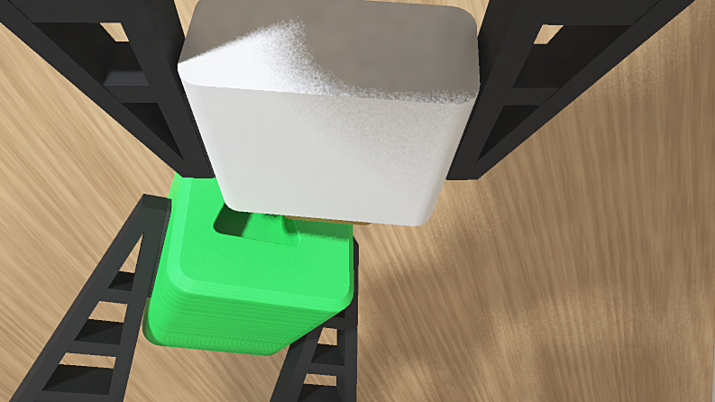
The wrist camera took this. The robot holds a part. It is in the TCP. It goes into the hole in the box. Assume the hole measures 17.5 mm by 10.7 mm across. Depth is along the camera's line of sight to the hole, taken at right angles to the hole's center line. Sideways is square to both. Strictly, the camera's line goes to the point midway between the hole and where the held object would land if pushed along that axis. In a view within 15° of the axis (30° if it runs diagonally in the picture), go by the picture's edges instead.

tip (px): x=329, y=200
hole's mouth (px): x=259, y=214
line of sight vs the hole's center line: 30°
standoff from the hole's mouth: 10.1 mm
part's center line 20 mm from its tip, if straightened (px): x=377, y=146
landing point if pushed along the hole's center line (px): x=310, y=221

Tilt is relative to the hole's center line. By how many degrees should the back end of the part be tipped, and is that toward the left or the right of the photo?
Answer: 19°, toward the right.

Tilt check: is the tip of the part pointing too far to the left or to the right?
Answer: right

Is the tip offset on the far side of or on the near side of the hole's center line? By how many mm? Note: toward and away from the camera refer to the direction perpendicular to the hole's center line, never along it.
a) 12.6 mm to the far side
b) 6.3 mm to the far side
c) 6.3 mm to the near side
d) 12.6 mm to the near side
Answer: b

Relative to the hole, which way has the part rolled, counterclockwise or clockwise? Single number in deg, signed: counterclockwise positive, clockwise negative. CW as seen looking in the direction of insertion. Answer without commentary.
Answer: -5

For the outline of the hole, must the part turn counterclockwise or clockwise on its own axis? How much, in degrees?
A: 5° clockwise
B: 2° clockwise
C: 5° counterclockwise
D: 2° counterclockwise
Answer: C
